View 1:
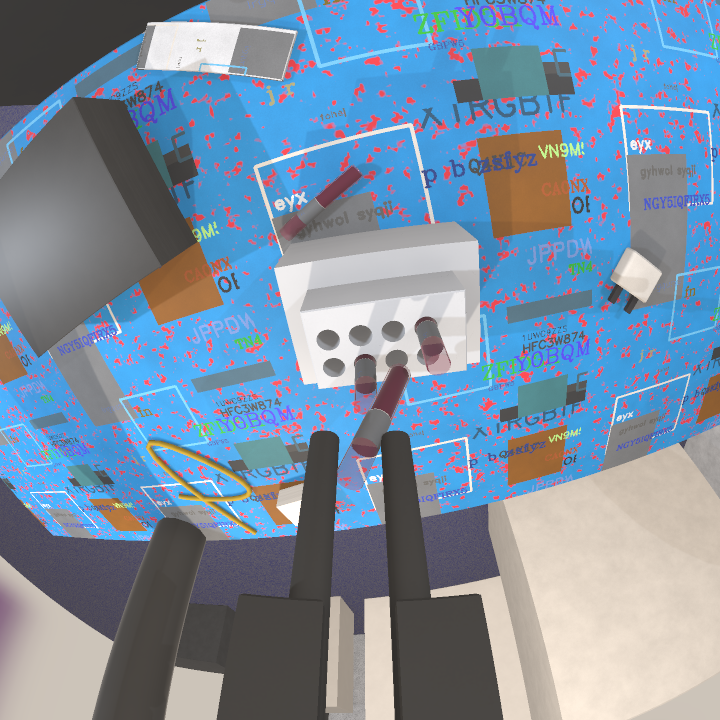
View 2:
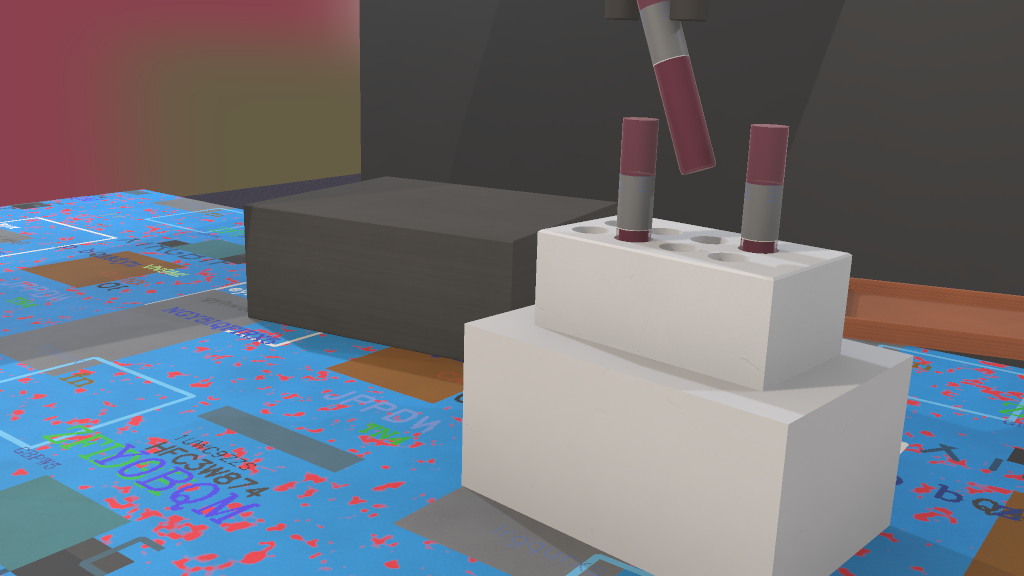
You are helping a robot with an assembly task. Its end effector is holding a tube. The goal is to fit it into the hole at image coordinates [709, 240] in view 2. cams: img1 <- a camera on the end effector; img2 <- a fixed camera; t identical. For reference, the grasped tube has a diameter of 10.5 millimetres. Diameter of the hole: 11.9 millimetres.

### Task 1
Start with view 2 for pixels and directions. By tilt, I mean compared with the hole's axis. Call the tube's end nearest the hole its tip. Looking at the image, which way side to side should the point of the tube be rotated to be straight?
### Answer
Left

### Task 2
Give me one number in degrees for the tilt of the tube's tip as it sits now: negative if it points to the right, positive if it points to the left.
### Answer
-18°

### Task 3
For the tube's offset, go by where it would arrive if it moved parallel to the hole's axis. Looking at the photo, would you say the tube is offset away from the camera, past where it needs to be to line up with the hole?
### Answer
No

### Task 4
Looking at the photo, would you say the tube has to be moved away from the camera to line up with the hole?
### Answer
Yes

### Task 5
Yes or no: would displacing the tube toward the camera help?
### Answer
No

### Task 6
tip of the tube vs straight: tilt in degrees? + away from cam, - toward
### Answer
-10°

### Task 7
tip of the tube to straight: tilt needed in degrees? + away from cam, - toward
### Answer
+10°

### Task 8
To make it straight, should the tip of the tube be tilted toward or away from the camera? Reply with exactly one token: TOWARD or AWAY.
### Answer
AWAY

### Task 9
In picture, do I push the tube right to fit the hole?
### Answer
Yes

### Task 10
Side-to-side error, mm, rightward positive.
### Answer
-4.8 mm
